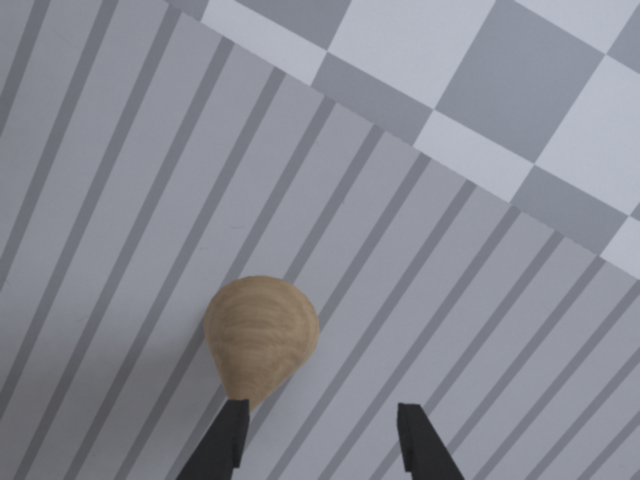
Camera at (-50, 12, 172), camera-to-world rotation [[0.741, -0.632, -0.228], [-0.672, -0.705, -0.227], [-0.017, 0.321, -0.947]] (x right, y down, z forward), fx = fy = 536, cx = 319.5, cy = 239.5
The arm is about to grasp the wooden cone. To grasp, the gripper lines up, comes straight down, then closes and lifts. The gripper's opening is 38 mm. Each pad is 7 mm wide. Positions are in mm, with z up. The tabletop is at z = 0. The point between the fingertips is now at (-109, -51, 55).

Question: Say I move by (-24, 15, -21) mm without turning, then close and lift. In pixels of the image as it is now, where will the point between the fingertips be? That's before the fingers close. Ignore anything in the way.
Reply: (230, 381)

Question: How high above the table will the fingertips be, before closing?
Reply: 34 mm

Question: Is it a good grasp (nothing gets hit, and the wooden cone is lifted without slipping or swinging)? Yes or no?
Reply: Yes
